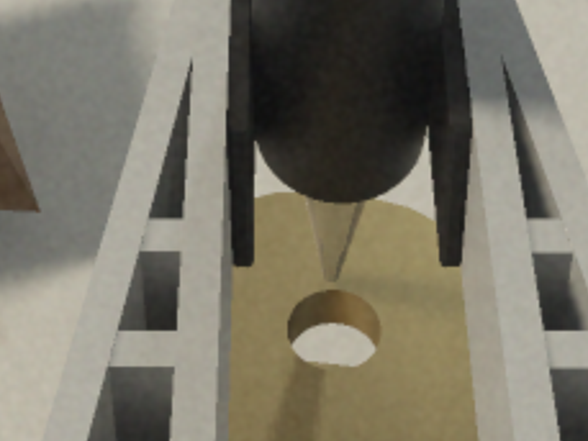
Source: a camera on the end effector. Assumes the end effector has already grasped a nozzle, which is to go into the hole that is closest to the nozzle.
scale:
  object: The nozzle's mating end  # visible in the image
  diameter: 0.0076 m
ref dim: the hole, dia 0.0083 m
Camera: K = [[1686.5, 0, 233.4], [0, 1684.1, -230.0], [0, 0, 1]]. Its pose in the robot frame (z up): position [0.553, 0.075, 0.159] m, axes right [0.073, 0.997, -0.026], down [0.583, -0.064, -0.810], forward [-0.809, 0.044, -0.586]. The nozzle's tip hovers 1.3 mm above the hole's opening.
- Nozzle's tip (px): [330, 274]
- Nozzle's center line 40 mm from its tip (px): [344, 42]
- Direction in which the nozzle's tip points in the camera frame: [0.02, 0.64, 0.77]
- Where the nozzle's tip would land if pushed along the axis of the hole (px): [330, 283]
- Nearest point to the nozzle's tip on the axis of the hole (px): [334, 320]

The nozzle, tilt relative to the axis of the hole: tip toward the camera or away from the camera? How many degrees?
Away, 14 deg

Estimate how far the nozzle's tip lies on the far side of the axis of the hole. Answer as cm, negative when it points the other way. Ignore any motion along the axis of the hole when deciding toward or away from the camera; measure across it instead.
0.48

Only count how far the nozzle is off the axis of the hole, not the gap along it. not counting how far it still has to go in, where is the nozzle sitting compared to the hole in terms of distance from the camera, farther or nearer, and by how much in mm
farther, 4.8 mm

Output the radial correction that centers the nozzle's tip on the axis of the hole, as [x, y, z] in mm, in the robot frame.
[4.9, -0.3, 0.0]

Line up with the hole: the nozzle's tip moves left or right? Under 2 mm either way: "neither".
neither

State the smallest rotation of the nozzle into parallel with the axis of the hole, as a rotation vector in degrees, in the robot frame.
[-1, -14, 0]

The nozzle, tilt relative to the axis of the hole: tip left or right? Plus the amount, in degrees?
Left, 1 deg

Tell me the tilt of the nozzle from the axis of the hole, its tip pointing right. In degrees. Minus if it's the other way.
-1
